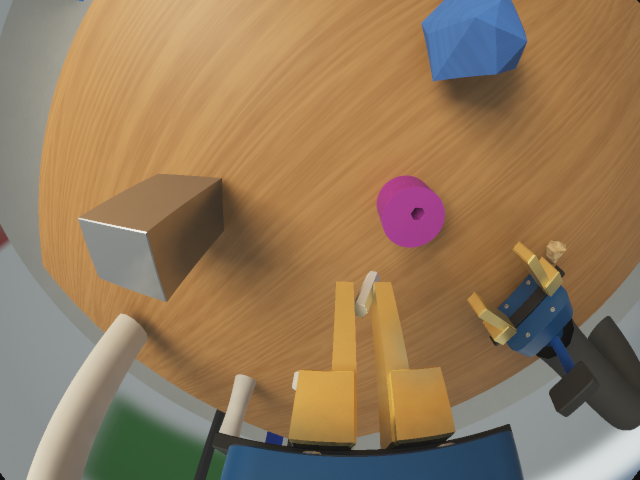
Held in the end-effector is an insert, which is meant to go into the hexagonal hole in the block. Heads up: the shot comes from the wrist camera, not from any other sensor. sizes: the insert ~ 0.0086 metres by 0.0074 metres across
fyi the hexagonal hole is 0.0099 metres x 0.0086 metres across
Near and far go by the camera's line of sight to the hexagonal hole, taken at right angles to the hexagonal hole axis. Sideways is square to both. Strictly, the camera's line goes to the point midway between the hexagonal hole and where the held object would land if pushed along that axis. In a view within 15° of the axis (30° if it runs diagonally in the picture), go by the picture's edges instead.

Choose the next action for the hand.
Tilt the insert's rear end 11 degrees right and 17 degrees away from the camera, pivoting on its tip. Shift the insert 40.8 mm right and 14.7 mm towards the camera. Then slide it straight in.
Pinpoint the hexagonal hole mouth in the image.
(417, 214)
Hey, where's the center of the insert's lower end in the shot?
(373, 276)
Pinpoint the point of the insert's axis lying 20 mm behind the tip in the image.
(366, 292)
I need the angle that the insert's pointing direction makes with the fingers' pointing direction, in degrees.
20
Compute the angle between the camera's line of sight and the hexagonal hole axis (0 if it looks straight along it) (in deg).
29
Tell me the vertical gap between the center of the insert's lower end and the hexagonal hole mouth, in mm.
26.6
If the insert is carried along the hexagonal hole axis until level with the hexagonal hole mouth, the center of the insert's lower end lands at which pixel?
(369, 253)
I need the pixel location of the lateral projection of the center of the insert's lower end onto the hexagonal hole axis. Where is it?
(430, 232)
